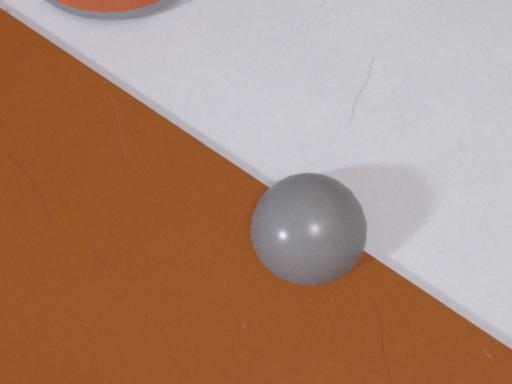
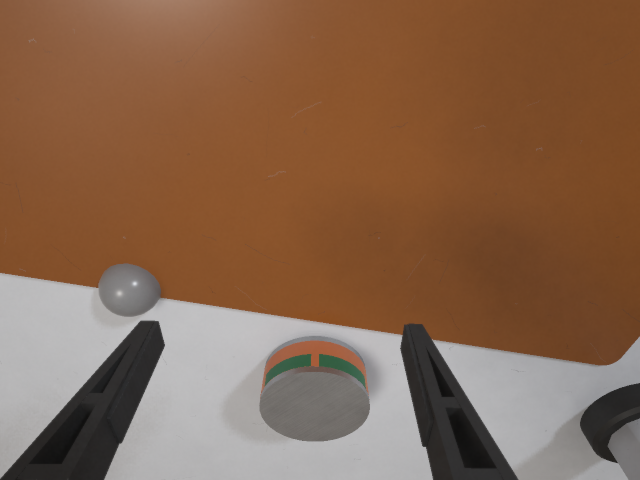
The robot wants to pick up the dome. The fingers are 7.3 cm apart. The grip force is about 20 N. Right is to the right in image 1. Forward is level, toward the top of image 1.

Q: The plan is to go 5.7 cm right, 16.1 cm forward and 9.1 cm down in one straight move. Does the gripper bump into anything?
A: No.
